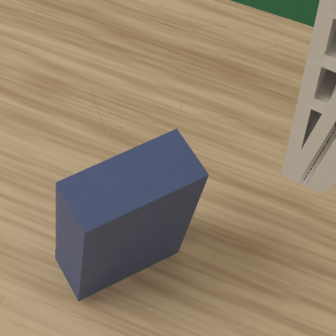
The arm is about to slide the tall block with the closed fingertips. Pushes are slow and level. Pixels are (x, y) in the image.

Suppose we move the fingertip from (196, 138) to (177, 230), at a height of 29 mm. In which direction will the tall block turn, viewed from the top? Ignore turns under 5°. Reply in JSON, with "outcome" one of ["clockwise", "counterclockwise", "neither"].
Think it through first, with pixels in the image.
In the image, it goes mostly down.
The center of mass is at (124, 221). Projected to the push's height, it's at (121, 233).
The push's line passes right of the center of mass.
Pushing down, right of the center of mass, turns it clockwise.
Answer: {"outcome": "clockwise"}
